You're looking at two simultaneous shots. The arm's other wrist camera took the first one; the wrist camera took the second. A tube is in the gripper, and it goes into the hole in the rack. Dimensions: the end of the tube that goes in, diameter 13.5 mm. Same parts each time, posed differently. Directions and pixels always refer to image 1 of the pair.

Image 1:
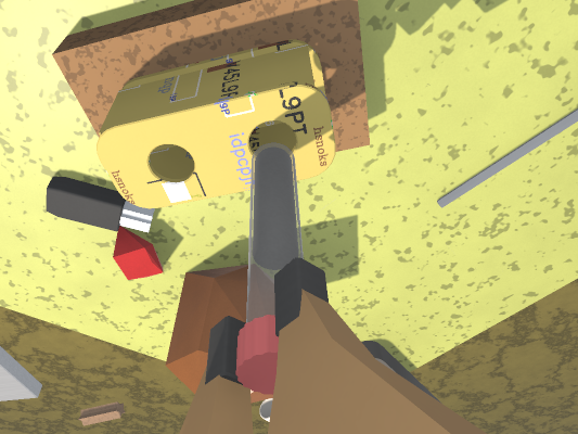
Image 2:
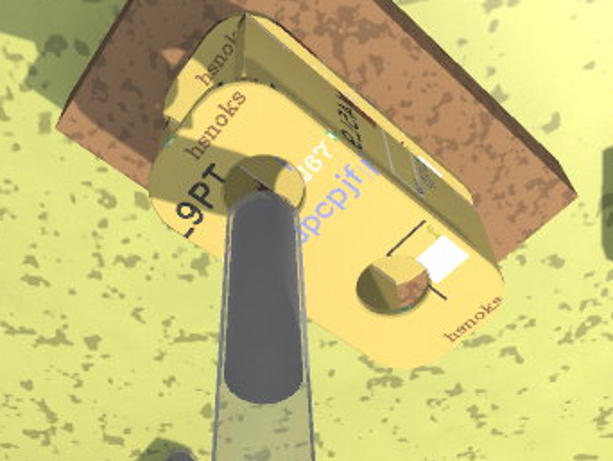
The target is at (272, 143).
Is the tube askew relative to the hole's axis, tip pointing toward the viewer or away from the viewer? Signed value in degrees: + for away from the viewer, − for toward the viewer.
0

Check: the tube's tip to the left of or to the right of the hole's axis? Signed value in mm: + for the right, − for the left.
0

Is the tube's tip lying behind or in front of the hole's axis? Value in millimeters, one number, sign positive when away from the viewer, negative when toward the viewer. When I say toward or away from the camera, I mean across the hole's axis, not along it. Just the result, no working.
0
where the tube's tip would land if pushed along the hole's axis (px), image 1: (272, 143)
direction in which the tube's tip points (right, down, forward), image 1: [0.00, -0.72, 0.70]

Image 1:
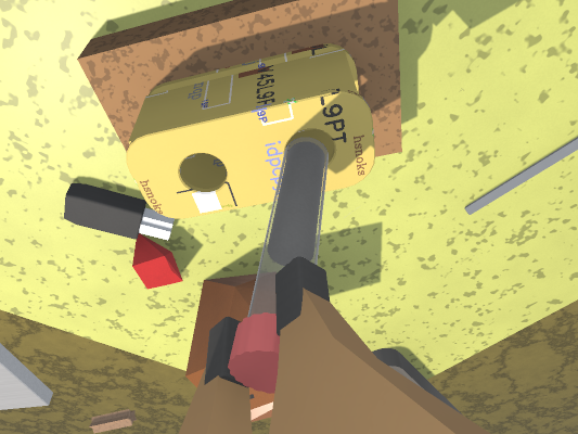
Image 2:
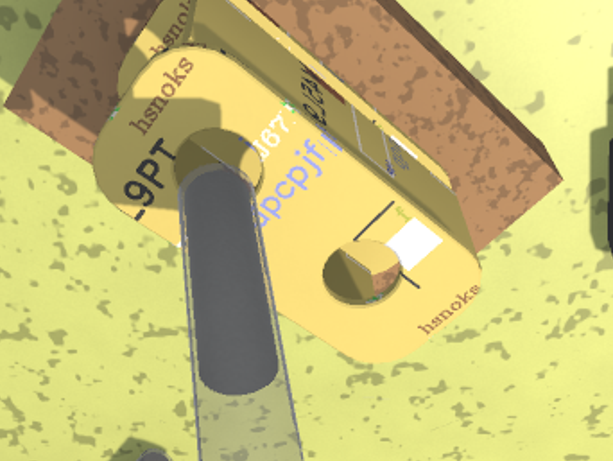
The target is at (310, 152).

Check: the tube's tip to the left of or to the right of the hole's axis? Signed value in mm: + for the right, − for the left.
-1

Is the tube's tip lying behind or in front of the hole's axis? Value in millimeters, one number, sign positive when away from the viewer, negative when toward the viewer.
-2
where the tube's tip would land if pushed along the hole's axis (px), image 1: (305, 148)
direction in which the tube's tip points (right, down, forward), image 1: [0.16, -0.73, 0.67]

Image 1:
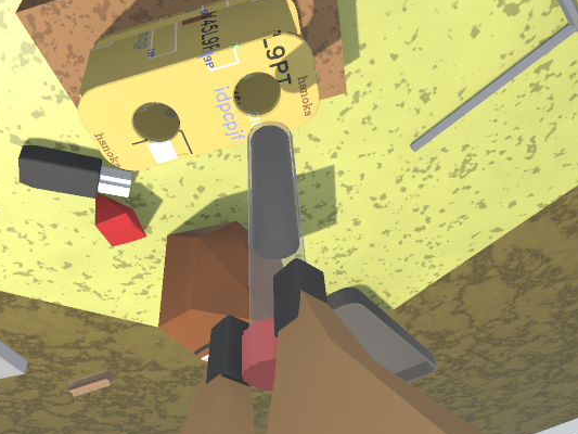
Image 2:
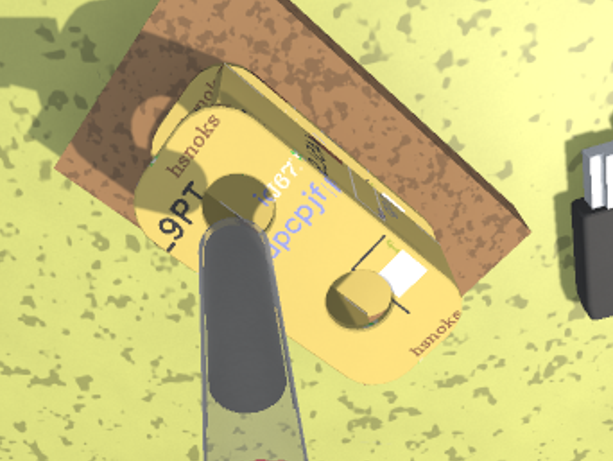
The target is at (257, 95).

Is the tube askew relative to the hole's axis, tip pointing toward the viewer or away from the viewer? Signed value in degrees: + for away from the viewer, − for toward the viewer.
-1

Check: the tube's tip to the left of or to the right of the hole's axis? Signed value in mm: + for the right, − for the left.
+1

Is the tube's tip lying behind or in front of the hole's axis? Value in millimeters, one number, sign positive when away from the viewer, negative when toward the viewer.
+1
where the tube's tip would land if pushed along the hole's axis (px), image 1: (261, 97)
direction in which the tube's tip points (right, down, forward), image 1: [-0.03, -0.80, 0.61]

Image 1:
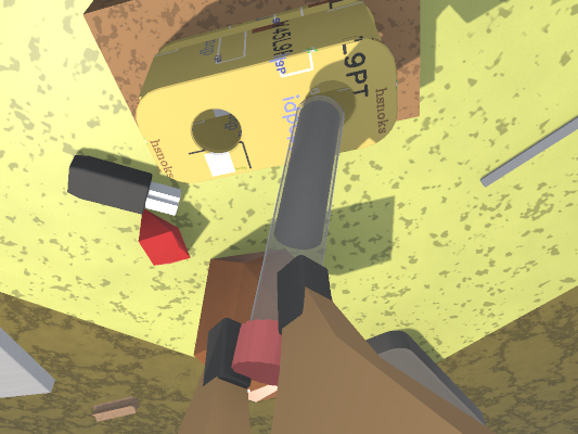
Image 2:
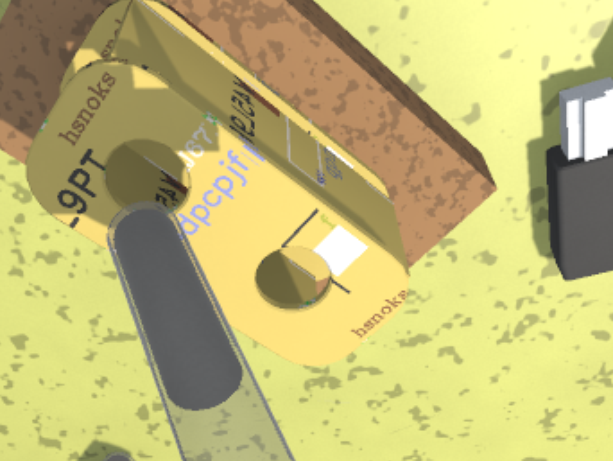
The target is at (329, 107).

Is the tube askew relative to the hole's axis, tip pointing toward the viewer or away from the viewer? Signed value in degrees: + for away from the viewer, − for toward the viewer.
-11

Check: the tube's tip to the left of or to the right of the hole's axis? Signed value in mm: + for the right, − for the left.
-3

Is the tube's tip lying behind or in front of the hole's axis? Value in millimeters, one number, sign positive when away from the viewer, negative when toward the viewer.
-4
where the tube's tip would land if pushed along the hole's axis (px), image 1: (317, 97)
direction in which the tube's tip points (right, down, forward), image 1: [0.19, -0.86, 0.48]

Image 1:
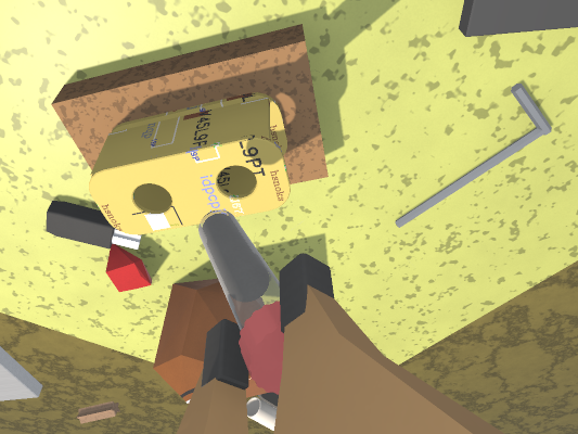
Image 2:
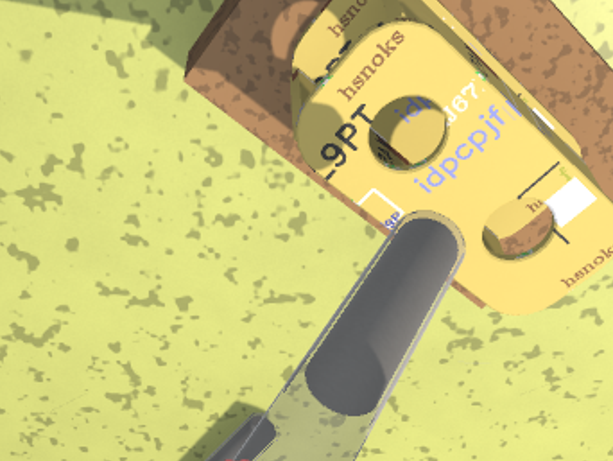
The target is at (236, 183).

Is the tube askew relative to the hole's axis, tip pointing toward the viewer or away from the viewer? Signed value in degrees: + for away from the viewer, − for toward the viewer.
+23

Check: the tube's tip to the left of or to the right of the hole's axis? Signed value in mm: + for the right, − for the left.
-5

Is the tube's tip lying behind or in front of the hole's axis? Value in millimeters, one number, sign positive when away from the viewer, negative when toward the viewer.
-2
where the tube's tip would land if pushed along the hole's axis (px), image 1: (223, 176)
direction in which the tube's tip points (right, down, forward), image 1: [-0.28, -0.40, 0.87]

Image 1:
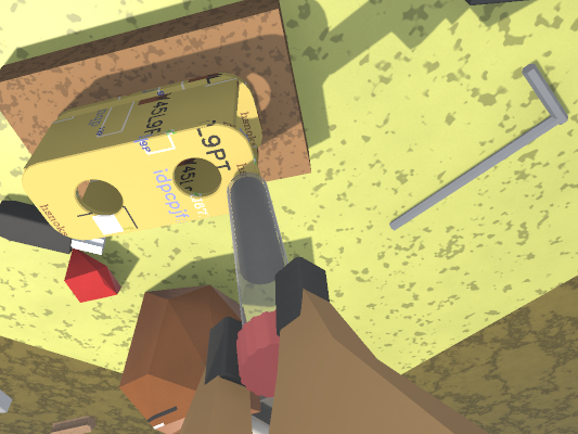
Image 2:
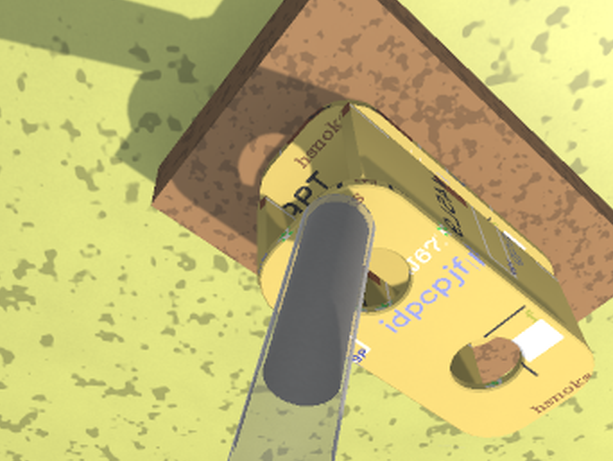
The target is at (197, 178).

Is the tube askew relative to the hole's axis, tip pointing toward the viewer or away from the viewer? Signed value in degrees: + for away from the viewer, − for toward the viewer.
+10

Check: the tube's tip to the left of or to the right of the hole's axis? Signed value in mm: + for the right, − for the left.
+16

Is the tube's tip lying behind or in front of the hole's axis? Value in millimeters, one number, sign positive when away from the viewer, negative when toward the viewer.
0
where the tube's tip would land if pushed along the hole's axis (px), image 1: (247, 185)
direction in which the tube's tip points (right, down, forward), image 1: [-0.12, -0.59, 0.80]
